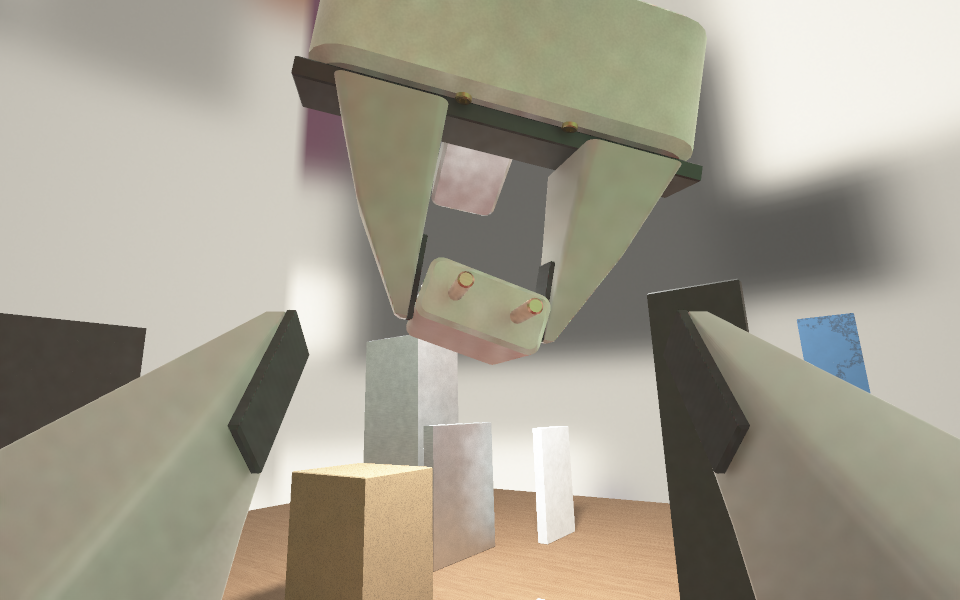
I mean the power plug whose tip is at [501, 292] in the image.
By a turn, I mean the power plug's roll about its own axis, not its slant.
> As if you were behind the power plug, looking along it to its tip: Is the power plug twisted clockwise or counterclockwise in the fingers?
counterclockwise
